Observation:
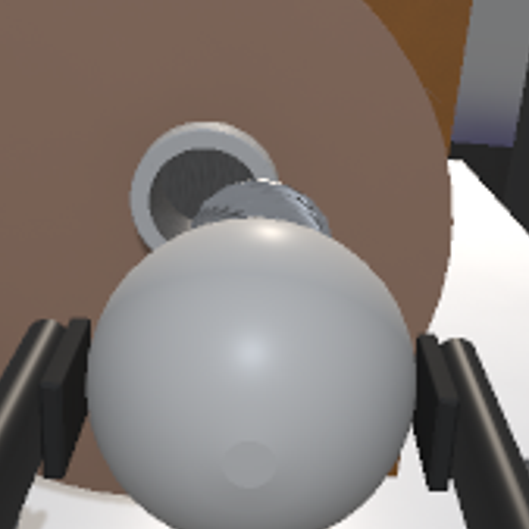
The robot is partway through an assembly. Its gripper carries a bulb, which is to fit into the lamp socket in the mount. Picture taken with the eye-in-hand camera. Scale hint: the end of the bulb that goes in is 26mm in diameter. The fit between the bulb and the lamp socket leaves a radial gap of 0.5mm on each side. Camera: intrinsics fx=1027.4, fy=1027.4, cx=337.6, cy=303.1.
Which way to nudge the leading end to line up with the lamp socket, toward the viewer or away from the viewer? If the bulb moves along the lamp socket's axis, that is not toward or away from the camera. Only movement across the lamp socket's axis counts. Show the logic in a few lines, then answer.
Leading end at x=259, y=248, lamp socket at x=205, y=203
Gap along the axis ≈ 66.3 mm
Pushed straight in, it lands at x=263, y=157
Its miss has a component of 54.2 px toward the viewer
Scale that way ≈ 4.09 px/mm
Offset = 54.2 / 4.09 = 13.3 mm
Answer: Away

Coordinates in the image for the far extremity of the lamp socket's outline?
x=198, y=256

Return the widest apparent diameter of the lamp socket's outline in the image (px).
114 px

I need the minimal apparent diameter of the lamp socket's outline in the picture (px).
107 px

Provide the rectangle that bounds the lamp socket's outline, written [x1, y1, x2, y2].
[148, 148, 262, 256]

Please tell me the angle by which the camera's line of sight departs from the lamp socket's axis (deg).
17 deg

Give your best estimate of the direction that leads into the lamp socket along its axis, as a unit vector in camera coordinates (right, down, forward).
[-0.06, -0.37, 0.93]

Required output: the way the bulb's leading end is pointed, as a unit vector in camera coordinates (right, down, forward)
[-0.06, -0.37, 0.93]

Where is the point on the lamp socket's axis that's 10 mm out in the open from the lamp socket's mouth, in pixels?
x=202, y=215

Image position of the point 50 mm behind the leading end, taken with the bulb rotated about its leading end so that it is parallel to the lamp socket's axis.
x=253, y=371

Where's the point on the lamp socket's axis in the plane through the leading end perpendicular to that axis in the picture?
x=182, y=307
